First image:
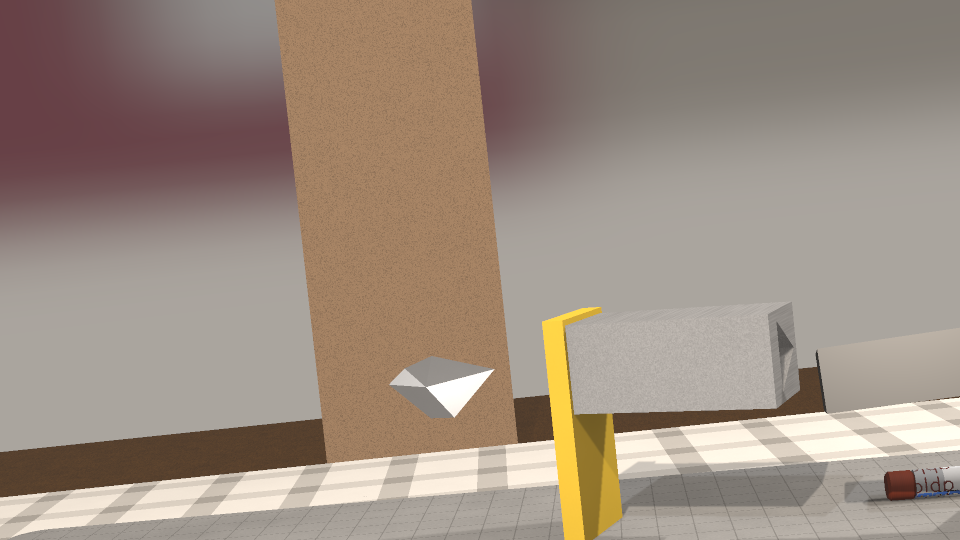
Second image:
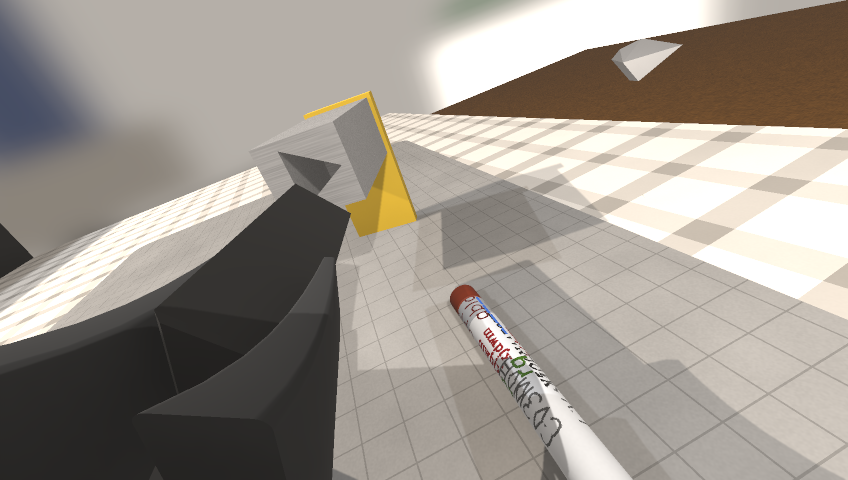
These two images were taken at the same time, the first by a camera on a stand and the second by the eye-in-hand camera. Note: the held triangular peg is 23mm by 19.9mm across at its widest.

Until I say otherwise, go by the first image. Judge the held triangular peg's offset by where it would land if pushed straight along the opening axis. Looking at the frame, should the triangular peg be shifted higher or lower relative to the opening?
Higher
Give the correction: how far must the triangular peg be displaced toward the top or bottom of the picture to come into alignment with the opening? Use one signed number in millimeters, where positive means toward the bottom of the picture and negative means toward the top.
-12 mm
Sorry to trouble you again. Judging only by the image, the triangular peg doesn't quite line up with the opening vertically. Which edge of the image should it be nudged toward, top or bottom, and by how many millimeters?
Top, 12 mm
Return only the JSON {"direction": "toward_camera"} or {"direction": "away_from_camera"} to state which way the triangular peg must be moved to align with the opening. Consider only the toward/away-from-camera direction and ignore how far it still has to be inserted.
{"direction": "toward_camera"}
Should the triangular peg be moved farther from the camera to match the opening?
No
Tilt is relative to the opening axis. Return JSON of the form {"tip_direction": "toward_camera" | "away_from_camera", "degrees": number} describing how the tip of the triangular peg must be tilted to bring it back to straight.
{"tip_direction": "away_from_camera", "degrees": 9}
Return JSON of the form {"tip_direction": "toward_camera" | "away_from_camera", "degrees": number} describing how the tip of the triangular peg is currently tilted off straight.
{"tip_direction": "toward_camera", "degrees": 9}
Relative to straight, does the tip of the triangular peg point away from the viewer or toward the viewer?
toward
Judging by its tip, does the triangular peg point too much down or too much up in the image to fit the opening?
down
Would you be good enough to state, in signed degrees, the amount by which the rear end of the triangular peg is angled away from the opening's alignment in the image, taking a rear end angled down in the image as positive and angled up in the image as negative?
-6°
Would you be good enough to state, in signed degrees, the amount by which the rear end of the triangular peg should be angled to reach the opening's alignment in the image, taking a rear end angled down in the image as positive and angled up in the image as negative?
+6°
